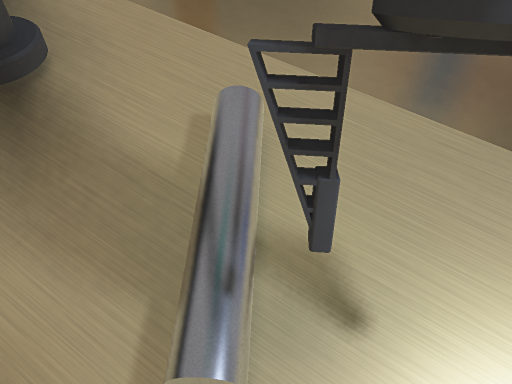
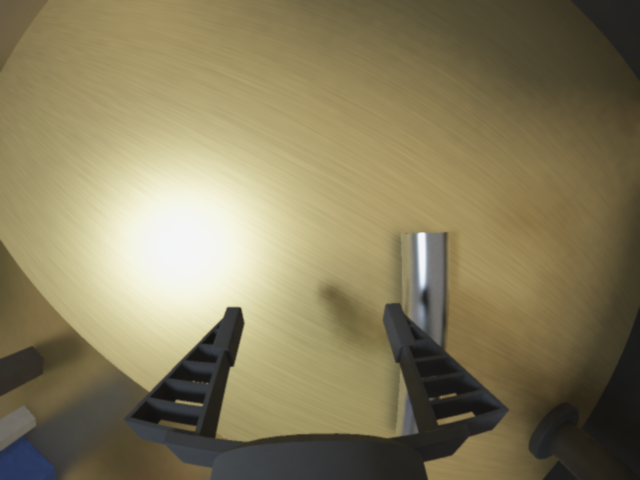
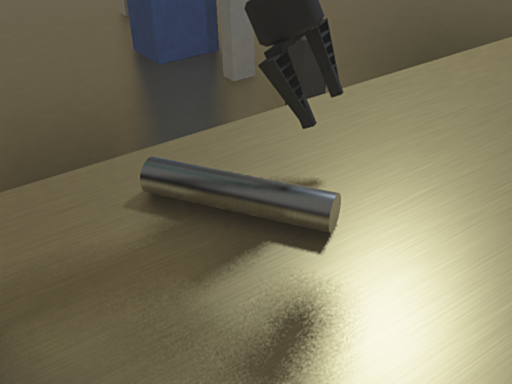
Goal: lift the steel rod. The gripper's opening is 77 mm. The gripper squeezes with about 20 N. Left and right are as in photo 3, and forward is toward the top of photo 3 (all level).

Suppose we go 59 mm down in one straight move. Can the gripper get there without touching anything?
Yes.
